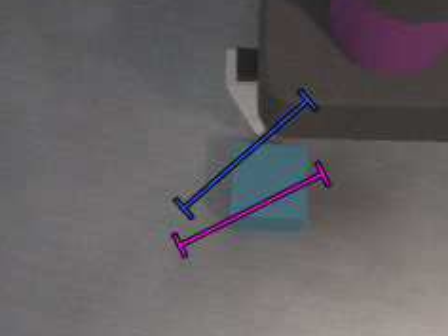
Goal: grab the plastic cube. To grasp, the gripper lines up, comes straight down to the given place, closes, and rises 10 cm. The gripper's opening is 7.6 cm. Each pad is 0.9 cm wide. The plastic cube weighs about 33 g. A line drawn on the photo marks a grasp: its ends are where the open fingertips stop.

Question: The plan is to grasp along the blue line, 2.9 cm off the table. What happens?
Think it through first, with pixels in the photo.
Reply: Open fingertips: (183, 208) and (307, 100)
Way in: clear.
The fingers overlap it by 0.5 cm from their tips.
They only catch its edge, so the first finger pushes it aside.
Answer: A finger catches its edge, and pushes it aside.
